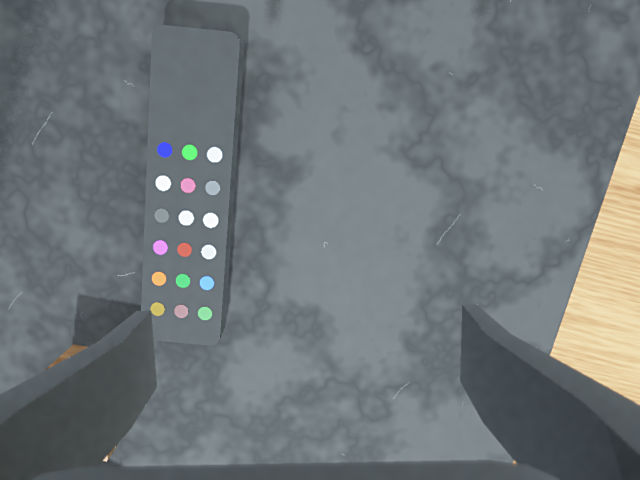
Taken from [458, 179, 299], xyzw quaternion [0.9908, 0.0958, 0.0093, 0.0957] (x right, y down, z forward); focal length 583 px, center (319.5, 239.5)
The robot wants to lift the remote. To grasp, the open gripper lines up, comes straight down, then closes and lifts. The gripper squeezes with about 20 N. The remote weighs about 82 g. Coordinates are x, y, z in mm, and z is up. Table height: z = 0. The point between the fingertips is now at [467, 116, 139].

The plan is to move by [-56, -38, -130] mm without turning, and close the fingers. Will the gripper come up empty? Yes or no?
No

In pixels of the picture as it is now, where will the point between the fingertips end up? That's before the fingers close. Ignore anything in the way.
[193, 301]
